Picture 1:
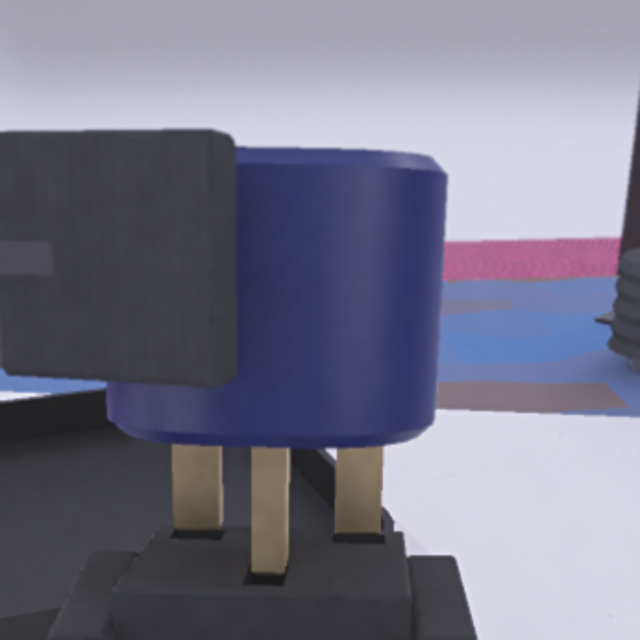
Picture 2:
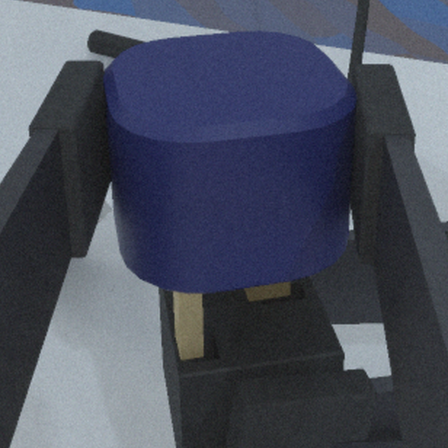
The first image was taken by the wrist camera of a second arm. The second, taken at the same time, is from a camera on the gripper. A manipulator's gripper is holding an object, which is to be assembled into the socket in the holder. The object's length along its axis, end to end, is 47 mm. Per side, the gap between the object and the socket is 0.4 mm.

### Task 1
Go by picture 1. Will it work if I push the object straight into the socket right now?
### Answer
No. Move the object 2.8 mm to the near side. Then guide it straight in.
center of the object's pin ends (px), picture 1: (273, 549)
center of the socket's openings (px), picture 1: (271, 556)
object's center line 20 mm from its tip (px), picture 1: (275, 394)
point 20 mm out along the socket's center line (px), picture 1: (272, 399)
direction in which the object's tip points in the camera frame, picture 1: [-0.02, 0.95, 0.30]
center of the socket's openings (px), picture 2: (242, 298)
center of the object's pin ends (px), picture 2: (228, 299)
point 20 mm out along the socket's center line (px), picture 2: (242, 210)
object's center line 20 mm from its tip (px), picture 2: (227, 211)
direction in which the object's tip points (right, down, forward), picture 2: [0.01, 0.91, 0.42]
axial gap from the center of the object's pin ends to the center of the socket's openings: 0.2 mm
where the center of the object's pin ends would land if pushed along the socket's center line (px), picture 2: (228, 300)
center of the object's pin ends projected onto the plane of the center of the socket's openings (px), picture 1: (273, 550)
